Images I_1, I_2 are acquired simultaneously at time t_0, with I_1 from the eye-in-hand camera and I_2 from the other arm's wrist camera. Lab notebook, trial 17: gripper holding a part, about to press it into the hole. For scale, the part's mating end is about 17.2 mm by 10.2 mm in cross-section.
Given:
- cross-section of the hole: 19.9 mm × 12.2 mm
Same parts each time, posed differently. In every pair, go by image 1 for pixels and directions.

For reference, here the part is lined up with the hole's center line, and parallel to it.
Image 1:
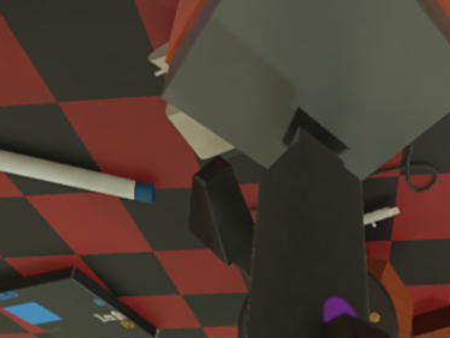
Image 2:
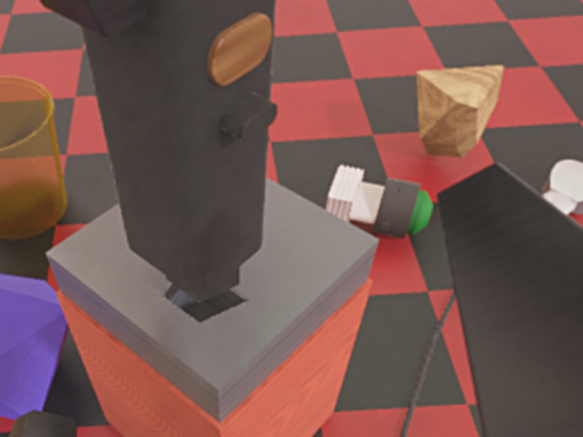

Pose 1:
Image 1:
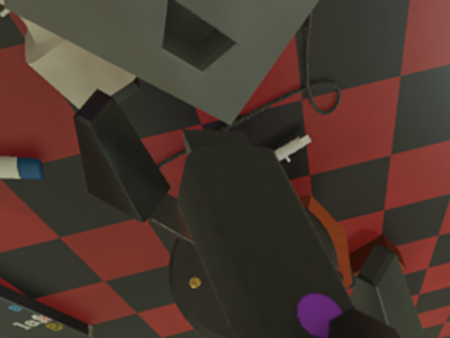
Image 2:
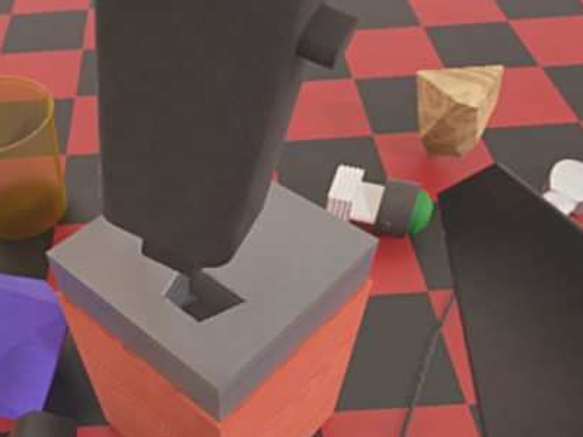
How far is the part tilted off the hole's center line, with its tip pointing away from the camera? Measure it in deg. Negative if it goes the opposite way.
-4
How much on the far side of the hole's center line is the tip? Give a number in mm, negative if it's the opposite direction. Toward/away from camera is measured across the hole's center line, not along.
10.7
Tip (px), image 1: (209, 145)
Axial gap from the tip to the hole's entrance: 25.2 mm

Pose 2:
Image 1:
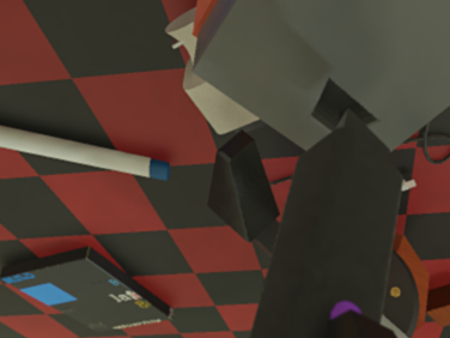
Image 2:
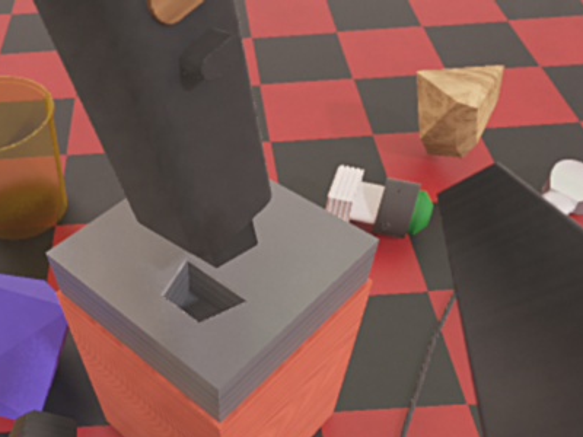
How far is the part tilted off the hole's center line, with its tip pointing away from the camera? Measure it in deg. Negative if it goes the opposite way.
-1
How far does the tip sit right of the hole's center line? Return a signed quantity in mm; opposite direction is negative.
4.6
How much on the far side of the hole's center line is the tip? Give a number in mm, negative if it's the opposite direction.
-2.7
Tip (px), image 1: (356, 138)
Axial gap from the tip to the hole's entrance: 12.8 mm

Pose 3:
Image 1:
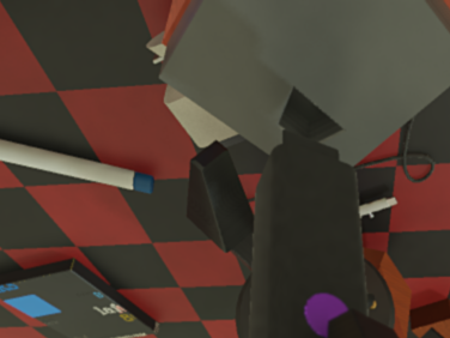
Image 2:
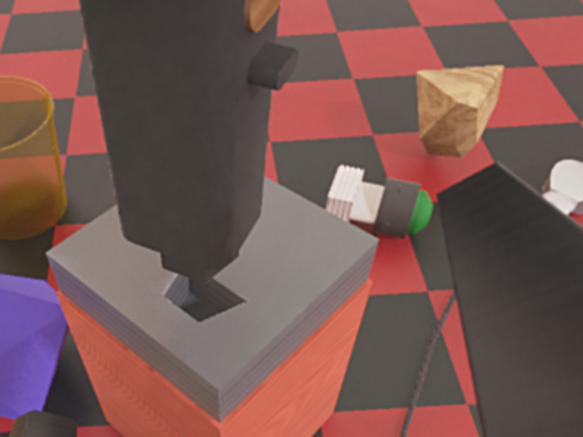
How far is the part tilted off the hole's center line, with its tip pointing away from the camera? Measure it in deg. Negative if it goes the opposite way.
0
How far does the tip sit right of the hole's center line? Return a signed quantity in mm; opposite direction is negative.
-0.4
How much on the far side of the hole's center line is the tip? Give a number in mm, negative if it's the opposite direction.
0.6
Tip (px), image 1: (304, 152)
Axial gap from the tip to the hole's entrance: 11.4 mm

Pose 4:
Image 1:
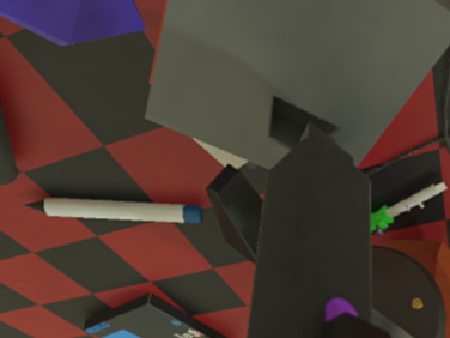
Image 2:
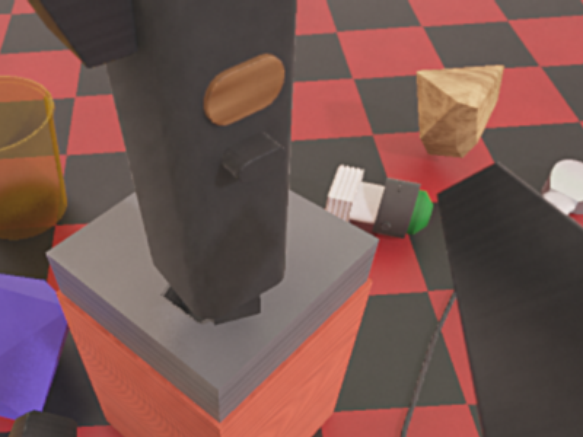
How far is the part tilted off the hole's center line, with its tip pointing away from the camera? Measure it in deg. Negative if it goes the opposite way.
-1
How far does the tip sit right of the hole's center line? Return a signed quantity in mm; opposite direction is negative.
6.6
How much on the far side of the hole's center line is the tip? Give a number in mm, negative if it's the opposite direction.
3.6
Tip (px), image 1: (320, 149)
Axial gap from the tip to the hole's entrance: 3.2 mm
